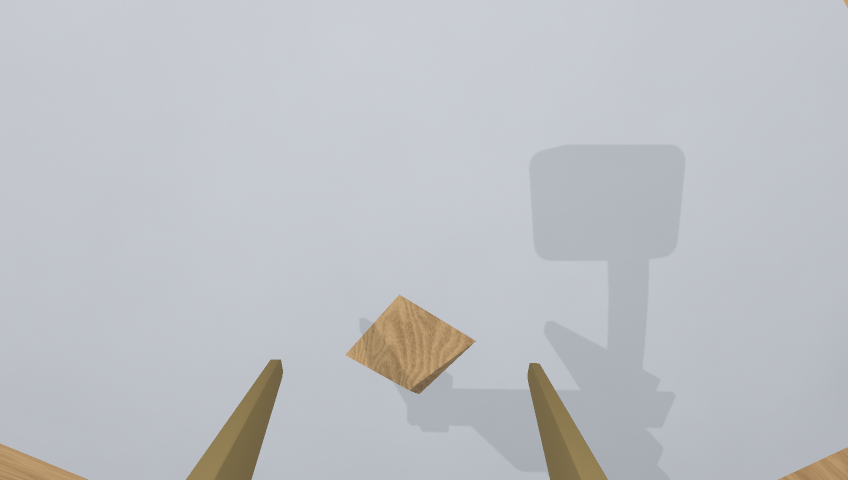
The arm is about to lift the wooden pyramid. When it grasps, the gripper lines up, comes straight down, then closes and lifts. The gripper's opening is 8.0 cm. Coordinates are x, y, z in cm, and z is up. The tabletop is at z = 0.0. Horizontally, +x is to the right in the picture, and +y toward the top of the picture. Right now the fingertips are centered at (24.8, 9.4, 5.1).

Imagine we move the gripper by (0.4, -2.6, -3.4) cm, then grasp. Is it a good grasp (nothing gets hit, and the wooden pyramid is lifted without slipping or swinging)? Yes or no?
No

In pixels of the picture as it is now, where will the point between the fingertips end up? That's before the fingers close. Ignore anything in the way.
(418, 351)

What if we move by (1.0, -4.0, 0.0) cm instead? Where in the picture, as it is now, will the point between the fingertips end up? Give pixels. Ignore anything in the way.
(435, 446)

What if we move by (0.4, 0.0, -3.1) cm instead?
(417, 308)

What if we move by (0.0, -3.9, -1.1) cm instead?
(409, 418)

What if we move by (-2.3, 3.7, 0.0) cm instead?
(322, 270)

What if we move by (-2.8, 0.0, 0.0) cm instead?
(319, 367)

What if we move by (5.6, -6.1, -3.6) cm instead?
(530, 404)
